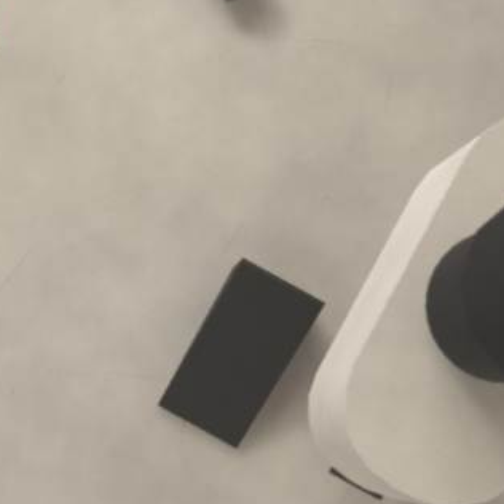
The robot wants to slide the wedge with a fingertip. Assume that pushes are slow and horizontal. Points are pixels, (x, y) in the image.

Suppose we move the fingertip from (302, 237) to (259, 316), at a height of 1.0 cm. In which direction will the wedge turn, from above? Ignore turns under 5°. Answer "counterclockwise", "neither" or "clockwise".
neither
